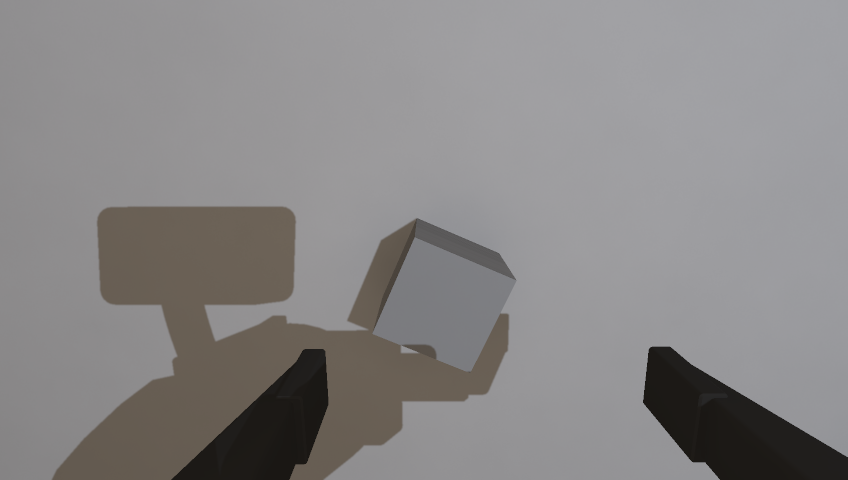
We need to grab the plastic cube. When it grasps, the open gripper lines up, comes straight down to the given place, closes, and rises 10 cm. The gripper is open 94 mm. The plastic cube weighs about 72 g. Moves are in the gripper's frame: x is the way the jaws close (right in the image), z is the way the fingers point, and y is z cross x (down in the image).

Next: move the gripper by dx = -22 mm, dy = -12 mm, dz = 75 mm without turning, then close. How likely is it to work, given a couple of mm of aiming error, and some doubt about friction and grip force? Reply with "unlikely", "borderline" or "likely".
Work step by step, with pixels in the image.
Open fingertips: (312, 267) and (519, 266)
Their height above the table: 14 mm
Way in: clear.
The fingers overlap it by 29 mm from their tips.
Width at the pads: 47 mm
Once gripped, the pads press on it about 5° from head-on.
Weight: about 72 g
Center of mass: (441, 289), 10 mm horizontally from the middle of where it's gripped
The pads can hold that.
Answer: likely
